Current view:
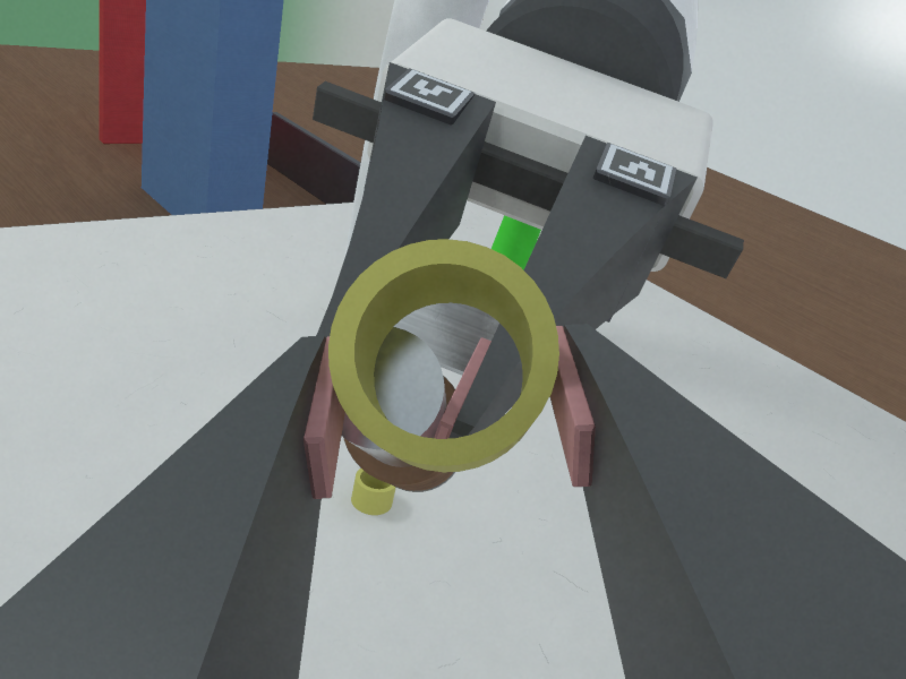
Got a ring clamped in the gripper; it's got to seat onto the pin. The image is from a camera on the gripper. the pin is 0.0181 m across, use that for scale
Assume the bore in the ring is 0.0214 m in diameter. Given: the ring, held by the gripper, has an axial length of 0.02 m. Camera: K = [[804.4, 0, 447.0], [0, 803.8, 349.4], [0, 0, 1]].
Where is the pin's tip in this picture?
(381, 386)
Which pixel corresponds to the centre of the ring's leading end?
(448, 375)
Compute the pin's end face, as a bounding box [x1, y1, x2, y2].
[319, 326, 443, 449]
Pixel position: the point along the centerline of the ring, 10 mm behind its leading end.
(445, 363)
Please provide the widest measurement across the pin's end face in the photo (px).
125
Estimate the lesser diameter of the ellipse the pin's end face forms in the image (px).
122
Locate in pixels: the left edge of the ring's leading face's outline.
(352, 375)
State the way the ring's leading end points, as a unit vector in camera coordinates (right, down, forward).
[0.03, 0.19, 0.98]
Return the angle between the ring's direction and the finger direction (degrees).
40
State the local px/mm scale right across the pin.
6.9
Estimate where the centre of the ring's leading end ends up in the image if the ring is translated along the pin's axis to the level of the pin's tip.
(448, 376)
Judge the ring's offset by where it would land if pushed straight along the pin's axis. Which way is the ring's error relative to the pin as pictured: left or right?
Right
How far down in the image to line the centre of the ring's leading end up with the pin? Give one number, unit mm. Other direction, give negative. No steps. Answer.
1.5
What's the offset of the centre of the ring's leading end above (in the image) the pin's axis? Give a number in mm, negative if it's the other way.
1.5
